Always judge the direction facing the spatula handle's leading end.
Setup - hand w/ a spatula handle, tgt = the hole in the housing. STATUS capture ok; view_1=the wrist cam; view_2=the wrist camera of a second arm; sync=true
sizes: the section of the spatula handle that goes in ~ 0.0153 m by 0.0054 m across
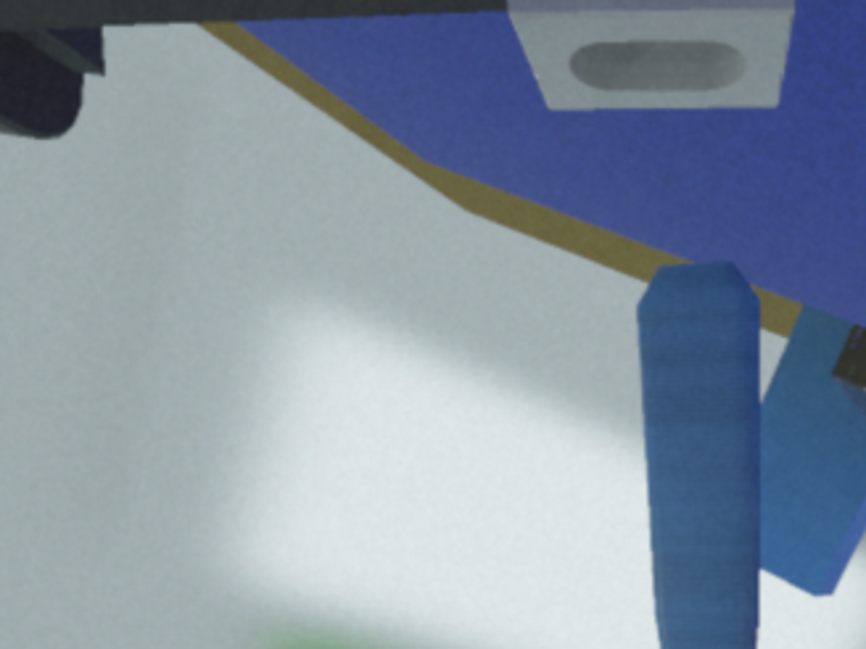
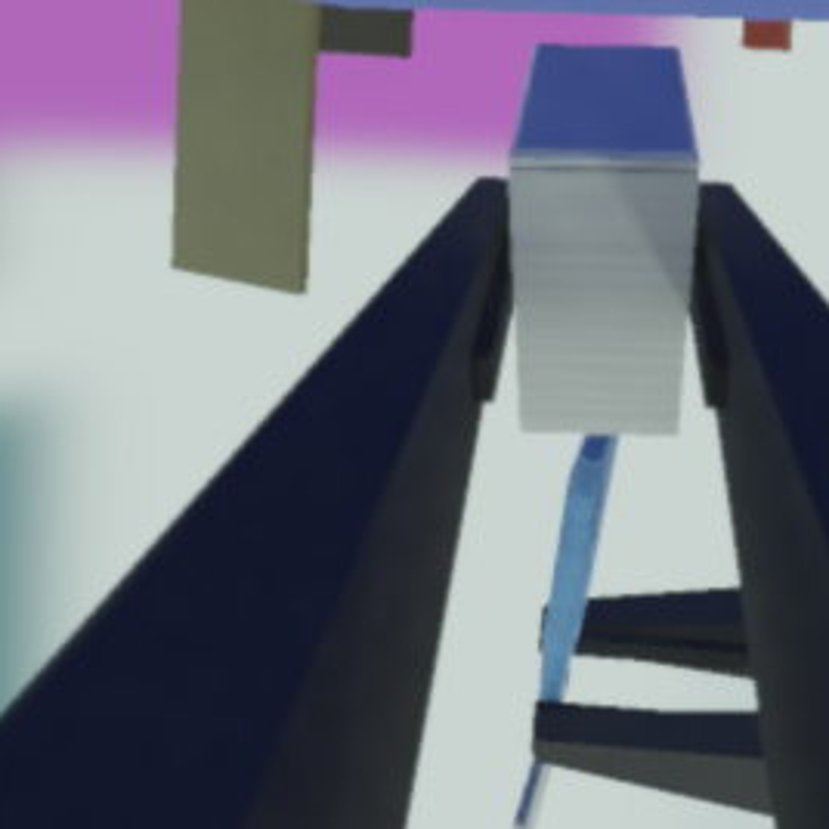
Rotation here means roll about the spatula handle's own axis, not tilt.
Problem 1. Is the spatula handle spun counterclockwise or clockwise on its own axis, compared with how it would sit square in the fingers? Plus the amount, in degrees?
Clockwise, 13.7 degrees

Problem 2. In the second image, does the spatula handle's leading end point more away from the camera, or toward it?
Toward
